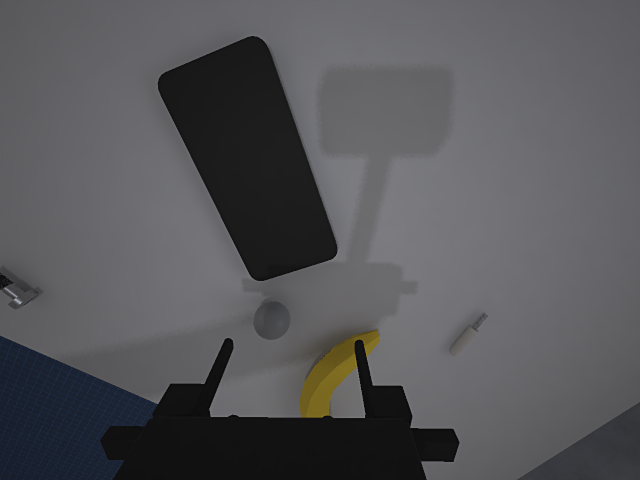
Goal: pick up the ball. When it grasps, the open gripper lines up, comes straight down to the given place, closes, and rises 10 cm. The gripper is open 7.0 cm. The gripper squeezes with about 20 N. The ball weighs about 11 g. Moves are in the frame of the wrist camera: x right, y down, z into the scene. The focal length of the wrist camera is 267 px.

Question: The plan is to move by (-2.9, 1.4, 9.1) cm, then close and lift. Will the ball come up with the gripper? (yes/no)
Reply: yes

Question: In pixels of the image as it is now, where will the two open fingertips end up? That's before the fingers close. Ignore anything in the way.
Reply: (234, 320) and (310, 321)

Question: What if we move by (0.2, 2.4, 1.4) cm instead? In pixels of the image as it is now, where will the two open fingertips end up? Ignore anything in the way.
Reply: (244, 373) and (355, 374)

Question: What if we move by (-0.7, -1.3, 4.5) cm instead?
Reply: (243, 302) and (337, 303)

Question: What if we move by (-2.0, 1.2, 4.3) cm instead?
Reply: (225, 337) and (319, 338)

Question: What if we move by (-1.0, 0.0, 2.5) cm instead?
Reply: (230, 329) and (334, 330)

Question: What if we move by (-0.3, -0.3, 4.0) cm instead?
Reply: (247, 318) and (342, 319)

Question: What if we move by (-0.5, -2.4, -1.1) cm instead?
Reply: (217, 308) and (347, 309)

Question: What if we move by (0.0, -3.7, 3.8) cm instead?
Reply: (250, 271) and (347, 273)

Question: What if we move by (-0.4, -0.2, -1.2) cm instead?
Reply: (219, 348) and (350, 349)
